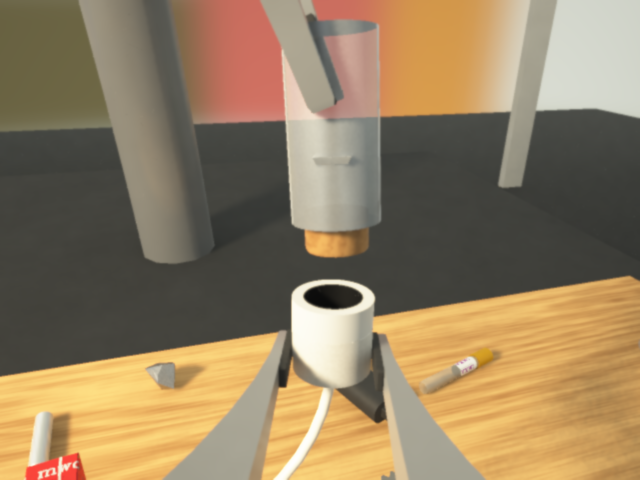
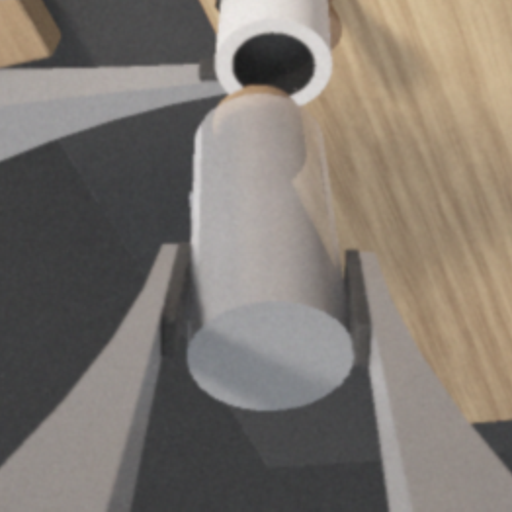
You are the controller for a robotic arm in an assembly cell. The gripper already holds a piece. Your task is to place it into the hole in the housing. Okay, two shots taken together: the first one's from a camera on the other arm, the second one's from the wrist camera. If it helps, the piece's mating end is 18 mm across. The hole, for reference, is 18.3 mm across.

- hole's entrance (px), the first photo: (333, 296)
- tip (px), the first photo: (337, 248)
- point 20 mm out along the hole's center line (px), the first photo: (334, 233)
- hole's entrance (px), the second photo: (273, 66)
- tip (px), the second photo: (257, 120)
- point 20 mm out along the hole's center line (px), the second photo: (272, 128)
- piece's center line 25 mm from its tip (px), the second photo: (262, 205)
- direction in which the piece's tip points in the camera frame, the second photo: [-0.01, -0.54, 0.84]
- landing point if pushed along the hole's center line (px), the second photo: (259, 69)
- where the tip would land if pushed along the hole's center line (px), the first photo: (335, 300)
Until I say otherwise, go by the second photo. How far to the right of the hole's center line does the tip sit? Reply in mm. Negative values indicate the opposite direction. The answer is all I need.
-3.0
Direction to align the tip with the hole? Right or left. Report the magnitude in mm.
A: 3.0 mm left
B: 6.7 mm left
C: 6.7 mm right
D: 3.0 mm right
D
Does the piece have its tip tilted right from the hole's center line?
no
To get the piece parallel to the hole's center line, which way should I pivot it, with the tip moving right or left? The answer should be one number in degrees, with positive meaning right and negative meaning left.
3
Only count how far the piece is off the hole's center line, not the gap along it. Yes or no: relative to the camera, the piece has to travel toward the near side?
Yes
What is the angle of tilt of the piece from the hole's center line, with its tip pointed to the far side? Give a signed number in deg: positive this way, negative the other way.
4
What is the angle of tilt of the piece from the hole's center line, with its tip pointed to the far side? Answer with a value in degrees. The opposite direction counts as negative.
4
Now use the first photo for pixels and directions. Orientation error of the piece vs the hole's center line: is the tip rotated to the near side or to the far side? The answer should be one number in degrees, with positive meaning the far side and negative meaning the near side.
-3
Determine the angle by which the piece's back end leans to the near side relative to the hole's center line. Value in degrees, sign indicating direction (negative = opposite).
-3
